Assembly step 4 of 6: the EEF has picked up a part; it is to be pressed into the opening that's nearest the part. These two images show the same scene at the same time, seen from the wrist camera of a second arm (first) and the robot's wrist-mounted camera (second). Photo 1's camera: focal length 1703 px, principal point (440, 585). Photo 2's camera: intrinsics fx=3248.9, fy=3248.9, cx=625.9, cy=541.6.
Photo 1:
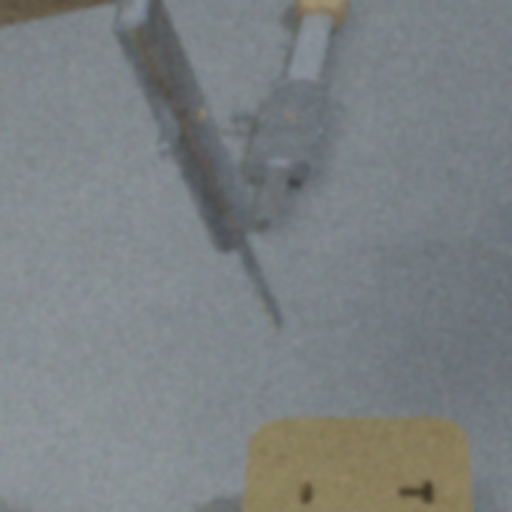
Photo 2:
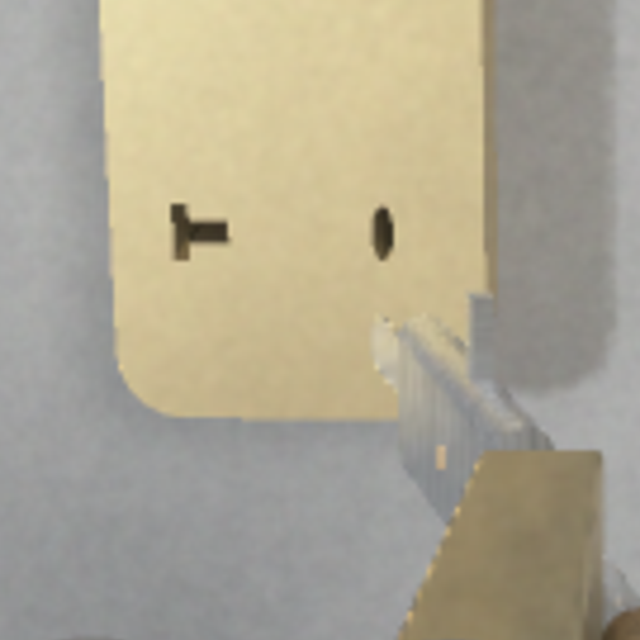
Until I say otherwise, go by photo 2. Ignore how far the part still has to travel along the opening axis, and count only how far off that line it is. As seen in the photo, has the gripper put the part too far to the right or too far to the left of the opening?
It has put it too far to the right.
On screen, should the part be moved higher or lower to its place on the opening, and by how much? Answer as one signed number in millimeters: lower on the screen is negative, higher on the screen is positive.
+2.5 mm
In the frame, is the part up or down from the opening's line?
It's down from the line in the frame.
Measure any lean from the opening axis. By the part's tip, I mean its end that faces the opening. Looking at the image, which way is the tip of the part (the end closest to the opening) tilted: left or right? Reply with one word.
left
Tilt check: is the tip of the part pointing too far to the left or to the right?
left
